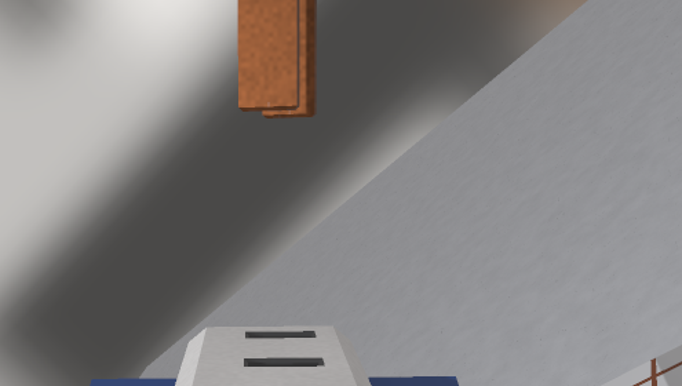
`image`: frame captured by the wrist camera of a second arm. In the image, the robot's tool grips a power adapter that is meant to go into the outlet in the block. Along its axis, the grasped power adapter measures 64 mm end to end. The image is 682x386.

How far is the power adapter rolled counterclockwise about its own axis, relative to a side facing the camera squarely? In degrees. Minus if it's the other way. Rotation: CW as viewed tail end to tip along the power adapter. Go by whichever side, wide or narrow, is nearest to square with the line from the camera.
-10.6

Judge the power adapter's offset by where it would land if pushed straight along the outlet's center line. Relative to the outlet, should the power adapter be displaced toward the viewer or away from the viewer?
Toward the viewer

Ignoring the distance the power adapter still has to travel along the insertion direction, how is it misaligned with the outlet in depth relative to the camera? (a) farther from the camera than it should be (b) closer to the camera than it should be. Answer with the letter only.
a

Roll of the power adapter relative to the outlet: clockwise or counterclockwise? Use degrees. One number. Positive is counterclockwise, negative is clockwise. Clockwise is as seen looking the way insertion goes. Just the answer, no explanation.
-12.2

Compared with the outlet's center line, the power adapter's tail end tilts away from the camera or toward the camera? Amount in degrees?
away, 2.6°

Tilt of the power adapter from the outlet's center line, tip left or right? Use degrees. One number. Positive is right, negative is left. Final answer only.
0.0

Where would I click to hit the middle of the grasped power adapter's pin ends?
(279, 114)

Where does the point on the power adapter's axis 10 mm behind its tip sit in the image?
(279, 22)

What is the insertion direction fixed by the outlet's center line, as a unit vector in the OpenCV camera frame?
[0.02, 0.98, 0.22]

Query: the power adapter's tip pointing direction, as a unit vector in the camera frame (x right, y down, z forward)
[0.02, 0.98, 0.18]

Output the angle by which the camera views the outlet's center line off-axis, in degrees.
76.1°

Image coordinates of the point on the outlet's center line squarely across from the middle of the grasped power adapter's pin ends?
(281, 113)

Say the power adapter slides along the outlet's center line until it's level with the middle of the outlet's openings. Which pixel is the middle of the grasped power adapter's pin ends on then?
(280, 332)

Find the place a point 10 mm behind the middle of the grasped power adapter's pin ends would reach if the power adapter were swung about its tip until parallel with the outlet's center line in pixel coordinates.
(279, 21)
